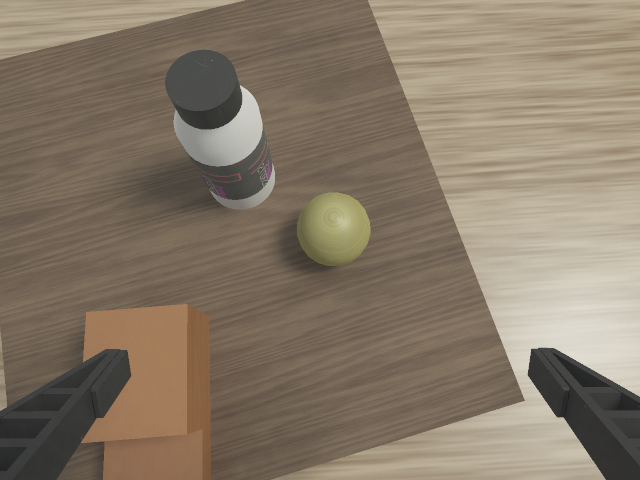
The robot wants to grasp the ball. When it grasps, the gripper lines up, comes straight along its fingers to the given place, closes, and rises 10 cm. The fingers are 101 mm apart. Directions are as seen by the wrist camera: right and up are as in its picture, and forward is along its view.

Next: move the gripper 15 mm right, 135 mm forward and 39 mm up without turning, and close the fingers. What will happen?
It's held firmly, and lifts cleanly.

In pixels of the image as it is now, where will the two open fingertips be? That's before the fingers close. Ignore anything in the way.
[258, 225] and [446, 223]
